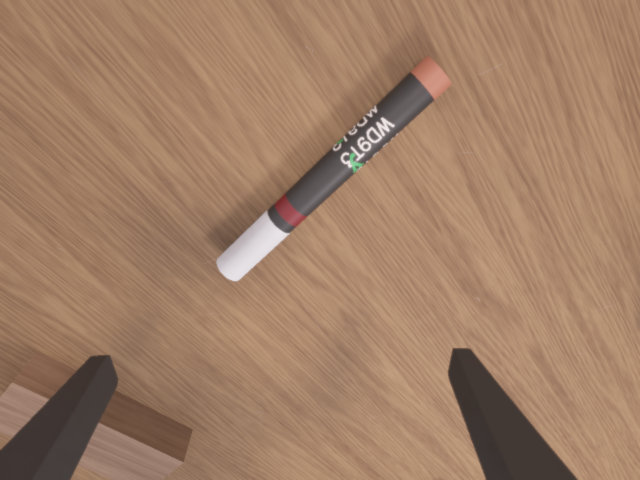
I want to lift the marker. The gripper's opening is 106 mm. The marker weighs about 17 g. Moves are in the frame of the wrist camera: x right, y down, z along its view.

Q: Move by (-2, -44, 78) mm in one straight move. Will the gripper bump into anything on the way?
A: No.

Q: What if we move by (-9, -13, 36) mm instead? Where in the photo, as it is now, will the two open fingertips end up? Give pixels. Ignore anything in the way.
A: (136, 306) and (399, 301)

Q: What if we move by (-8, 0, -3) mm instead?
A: (83, 370) and (427, 363)
